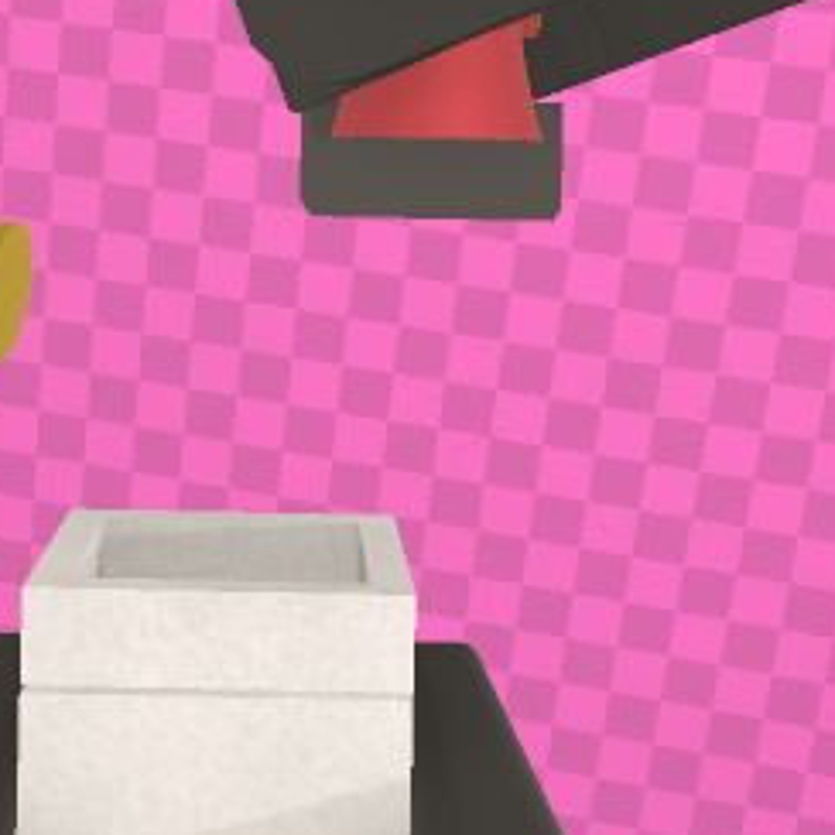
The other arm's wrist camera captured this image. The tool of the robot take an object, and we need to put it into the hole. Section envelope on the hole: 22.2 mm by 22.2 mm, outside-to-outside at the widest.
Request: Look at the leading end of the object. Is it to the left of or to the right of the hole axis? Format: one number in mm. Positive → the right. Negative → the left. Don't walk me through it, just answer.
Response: +15.2
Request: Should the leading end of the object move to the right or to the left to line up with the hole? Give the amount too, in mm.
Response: Left, 15.2 mm
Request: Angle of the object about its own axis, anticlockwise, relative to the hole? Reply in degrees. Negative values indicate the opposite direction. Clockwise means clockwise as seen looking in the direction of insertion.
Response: +2
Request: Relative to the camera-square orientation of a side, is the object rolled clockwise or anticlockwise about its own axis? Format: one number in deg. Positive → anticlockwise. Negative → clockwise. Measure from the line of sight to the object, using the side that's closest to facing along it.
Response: +6
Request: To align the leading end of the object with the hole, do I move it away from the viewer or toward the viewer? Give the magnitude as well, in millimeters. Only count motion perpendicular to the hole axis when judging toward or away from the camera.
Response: Toward, 1.5 mm
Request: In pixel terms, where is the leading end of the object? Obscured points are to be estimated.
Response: (421, 214)
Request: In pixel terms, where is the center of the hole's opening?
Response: (226, 547)
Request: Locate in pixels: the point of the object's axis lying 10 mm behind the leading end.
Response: (424, 92)
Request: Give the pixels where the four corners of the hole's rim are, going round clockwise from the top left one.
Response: (104, 516), (358, 522), (369, 583), (72, 577)
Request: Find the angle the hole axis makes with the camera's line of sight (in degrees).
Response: 78°
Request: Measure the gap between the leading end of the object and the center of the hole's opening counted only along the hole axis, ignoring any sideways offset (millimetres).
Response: 27.4 mm
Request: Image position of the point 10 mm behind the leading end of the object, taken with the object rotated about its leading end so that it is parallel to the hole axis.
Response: (424, 92)
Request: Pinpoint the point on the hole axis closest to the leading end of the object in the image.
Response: (235, 210)
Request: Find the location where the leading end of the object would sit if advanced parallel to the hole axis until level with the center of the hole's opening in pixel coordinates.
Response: (413, 548)
